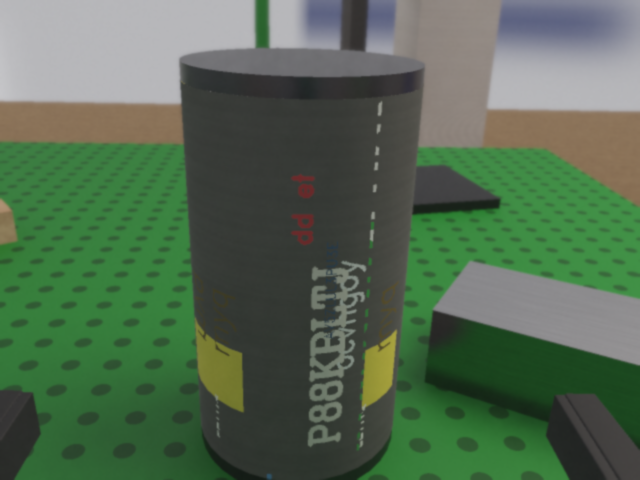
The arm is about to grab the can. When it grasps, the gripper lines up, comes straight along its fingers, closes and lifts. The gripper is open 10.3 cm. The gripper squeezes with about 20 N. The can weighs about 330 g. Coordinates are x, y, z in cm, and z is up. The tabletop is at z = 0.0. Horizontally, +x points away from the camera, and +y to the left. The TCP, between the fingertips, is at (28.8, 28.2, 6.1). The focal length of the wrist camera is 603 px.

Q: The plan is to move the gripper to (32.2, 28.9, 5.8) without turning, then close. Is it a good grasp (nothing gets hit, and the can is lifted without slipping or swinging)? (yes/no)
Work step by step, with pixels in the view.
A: Open fingertips: (70, 331) and (473, 335)
Their height above the table: 5.8 cm
Way in: clear.
Between the pads: nothing. They close 0.4 cm short of it.
Answer: no
